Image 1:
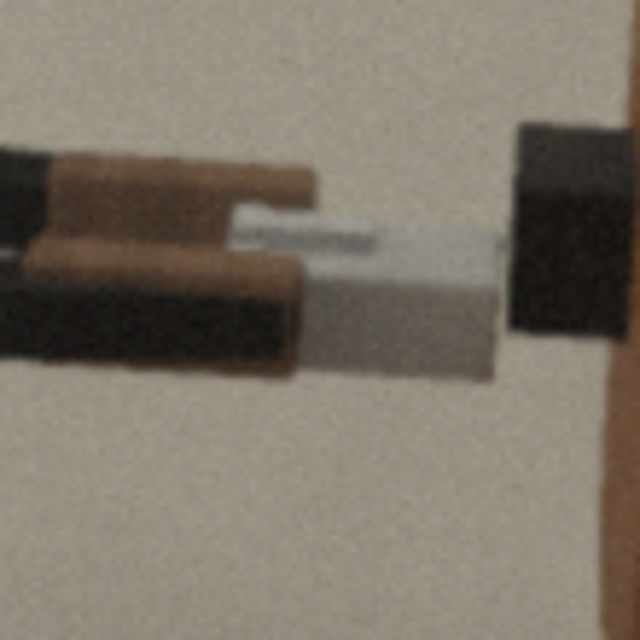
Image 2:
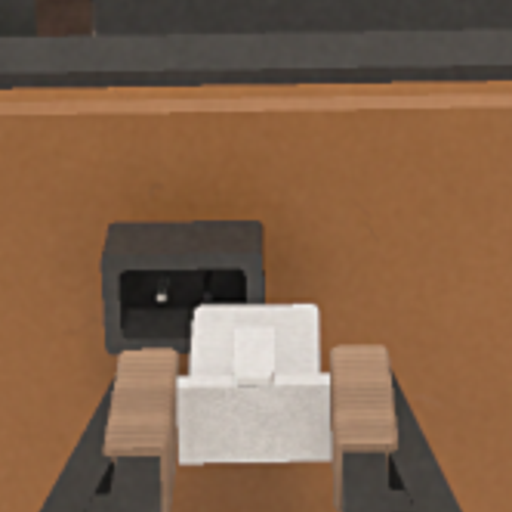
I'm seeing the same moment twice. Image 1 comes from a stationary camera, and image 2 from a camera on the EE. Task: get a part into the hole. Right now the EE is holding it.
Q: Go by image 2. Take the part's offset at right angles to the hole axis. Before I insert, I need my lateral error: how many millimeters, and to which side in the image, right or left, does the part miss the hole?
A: 7 mm, right
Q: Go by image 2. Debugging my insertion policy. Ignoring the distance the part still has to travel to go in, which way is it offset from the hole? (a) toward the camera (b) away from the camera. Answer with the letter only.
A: b
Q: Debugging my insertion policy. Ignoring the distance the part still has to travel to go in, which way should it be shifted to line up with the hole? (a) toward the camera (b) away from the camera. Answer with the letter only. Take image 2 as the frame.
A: a
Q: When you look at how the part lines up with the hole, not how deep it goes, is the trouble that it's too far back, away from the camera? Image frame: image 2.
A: Yes
